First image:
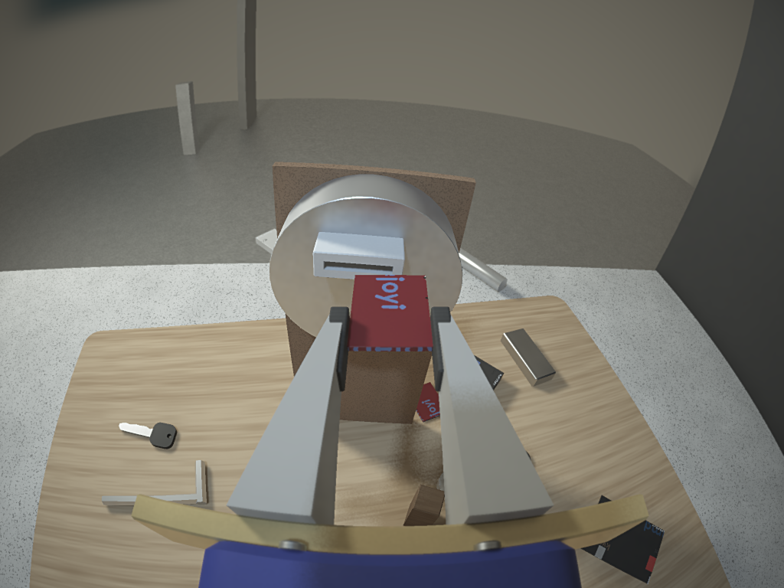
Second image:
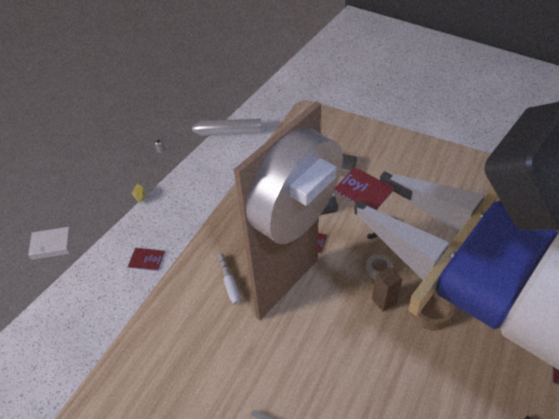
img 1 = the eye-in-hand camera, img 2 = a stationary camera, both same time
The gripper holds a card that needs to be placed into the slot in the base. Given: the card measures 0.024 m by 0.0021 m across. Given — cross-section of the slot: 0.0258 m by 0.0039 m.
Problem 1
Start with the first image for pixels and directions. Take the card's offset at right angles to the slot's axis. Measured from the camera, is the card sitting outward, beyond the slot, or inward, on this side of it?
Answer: Inward
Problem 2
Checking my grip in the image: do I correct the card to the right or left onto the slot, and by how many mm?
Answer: Left, 11.6 mm
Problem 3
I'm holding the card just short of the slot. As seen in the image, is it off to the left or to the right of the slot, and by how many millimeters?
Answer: To the right, 11.6 mm
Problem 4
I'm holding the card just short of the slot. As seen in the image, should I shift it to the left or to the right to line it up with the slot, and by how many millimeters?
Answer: To the left, 11.6 mm
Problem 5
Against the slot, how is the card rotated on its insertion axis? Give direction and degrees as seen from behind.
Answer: Anticlockwise 6°
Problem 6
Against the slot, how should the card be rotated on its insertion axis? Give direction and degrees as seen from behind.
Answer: Clockwise 6°
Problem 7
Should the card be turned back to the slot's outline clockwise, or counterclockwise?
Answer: clockwise
